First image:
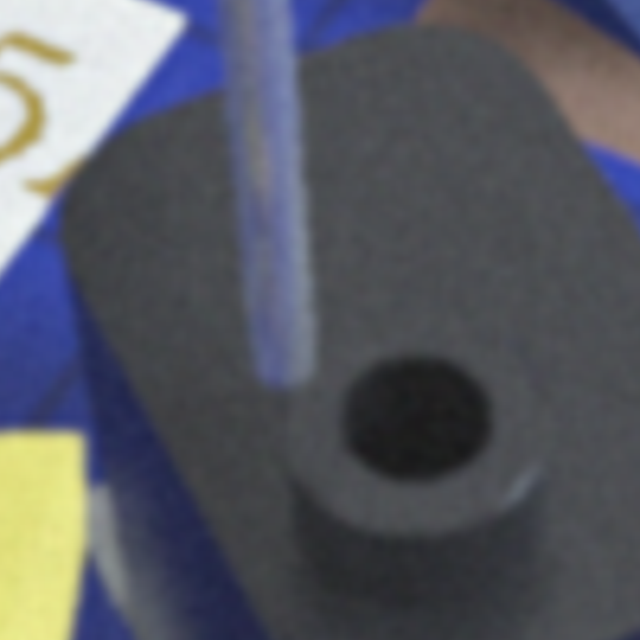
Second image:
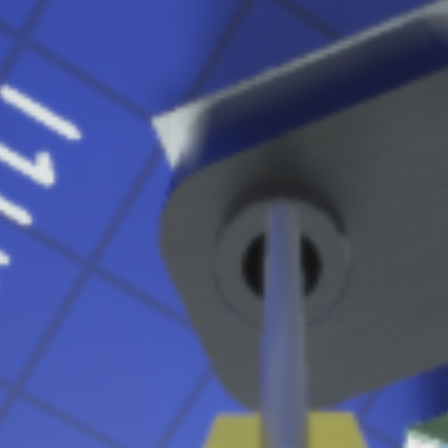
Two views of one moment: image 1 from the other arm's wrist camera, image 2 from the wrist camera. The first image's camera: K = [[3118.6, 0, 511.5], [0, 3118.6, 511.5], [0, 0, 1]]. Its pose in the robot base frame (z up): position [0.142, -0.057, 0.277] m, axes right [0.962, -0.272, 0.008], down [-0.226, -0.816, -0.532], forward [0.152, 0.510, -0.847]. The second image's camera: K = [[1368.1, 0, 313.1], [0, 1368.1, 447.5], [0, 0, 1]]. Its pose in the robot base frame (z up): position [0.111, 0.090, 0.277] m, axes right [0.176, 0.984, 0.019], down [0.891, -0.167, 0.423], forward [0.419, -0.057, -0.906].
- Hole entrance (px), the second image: [281, 266]
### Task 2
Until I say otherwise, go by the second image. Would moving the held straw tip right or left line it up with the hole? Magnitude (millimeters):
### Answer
0.1 mm left
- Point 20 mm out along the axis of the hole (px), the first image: [411, 267]
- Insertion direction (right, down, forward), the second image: [-0.02, -0.42, 0.91]
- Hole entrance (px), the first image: [416, 417]
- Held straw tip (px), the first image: [284, 362]
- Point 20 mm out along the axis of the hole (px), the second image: [281, 309]
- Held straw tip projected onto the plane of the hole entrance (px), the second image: [282, 203]
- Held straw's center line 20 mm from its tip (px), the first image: [270, 200]
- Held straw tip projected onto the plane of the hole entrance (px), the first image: [290, 425]
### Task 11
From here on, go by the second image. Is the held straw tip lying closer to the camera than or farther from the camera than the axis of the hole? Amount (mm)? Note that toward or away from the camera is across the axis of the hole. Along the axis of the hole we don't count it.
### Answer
10.0 mm closer
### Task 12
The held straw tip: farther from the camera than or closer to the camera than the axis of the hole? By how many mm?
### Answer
10.0 mm closer
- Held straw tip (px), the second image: [282, 219]
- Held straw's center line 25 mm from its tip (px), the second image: [283, 272]
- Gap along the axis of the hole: 8.7 mm
